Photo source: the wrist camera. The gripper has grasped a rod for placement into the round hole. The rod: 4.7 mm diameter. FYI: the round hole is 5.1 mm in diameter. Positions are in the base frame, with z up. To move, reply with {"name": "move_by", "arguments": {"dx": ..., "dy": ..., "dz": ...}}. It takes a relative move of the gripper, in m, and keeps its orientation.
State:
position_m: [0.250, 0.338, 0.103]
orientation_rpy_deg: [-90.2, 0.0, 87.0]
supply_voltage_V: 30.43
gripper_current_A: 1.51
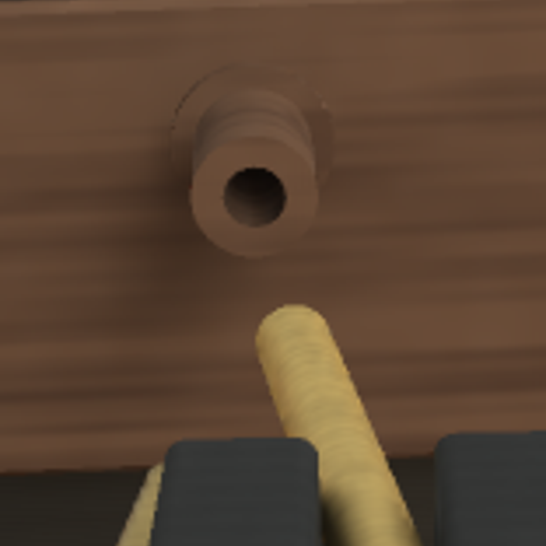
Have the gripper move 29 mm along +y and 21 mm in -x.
{"name": "move_by", "arguments": {"dx": -0.021, "dy": 0.029, "dz": 0.000}}
